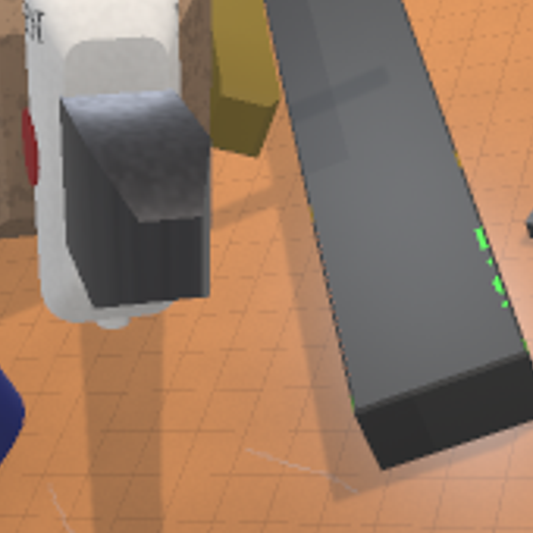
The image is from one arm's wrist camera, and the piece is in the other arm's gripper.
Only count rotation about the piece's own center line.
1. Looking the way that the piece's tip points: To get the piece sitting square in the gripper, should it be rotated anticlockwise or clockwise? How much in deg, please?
anticlockwise, 16 deg
